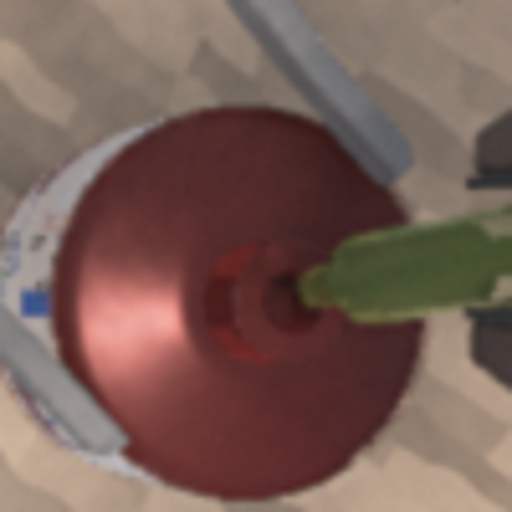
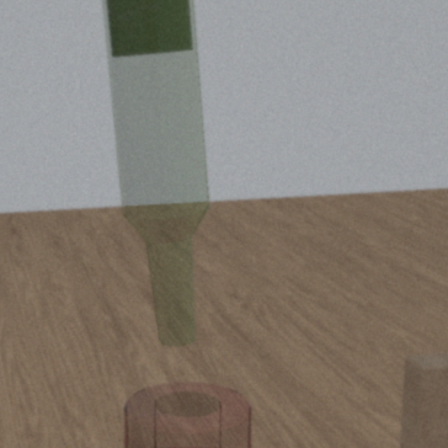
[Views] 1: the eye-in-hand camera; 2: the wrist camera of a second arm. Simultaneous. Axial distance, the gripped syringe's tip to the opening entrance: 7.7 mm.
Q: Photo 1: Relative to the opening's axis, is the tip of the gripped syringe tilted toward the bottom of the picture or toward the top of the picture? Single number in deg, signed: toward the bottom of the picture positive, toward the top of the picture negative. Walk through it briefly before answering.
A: Tip at [316, 287]
30 mm back along its center line: [434, 268]
If it were straight, that would be at [417, 284]
The difference has a component of 15.6 px toward the top of the picture
At about 10.29 px/mm, that's 15.6 / 10.29 = 1.5 mm
Its rear end leans asin(1.5 / 30) = 3° that way, so its tip points toward the bottom of the picture
So: 3

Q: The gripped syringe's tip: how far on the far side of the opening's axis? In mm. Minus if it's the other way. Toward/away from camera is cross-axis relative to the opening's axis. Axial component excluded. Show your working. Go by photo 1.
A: Photo 1: tip at [316, 287], opening at [293, 302]
Photo 2: tip at [177, 340], opening at [187, 403]
Let g be the gap along the axis, d the offset away from photo 1's camera, and s the offset downward in photo 1
s ≈ -1.6 mm
In photo 1 it looks 2.6 mm out along the axis: 0.32 g + 0.95 d + 0.01 s = 2.6
In photo 2 it looks 6.7 mm out along the axis: 0.92 g + 0.24 d + 0.3 s = 6.7
Solving: g = 7.8 mm, d = 0.1 mm
So: 0.1

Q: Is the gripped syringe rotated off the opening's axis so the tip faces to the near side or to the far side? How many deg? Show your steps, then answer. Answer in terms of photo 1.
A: Tip at [316, 287]
30 mm back along its center line: [434, 268]
If it were straight, that would be at [417, 284]
The difference has a component of 17.2 px to the far side
At about 9.54 px/mm, that's 17.2 / 9.54 = 1.8 mm
Its rear end leans asin(1.8 / 30) = 3° that way, so its tip points to the near side
So: 3 degrees to the near side

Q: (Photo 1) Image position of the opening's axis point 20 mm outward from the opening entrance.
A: [353, 301]

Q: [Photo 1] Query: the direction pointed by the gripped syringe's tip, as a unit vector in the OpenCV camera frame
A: [-0.41, 0.12, 0.90]

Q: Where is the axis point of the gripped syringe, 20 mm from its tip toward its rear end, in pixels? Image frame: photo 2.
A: [161, 156]

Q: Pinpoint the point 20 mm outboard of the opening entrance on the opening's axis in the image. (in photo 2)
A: [187, 226]

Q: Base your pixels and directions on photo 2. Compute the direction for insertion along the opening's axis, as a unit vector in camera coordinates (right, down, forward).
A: [0.01, 0.98, 0.21]

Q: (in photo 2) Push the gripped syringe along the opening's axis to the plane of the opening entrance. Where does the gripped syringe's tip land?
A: [177, 407]

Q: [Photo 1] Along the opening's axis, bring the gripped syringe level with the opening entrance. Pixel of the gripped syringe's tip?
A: [293, 288]

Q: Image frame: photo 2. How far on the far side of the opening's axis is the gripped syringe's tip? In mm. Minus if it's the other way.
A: -1.1

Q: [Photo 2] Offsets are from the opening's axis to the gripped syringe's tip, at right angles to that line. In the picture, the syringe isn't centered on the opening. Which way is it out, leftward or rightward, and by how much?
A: Leftward, 1.1 mm

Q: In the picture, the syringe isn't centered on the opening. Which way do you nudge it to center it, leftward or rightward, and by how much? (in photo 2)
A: Rightward, 1.1 mm
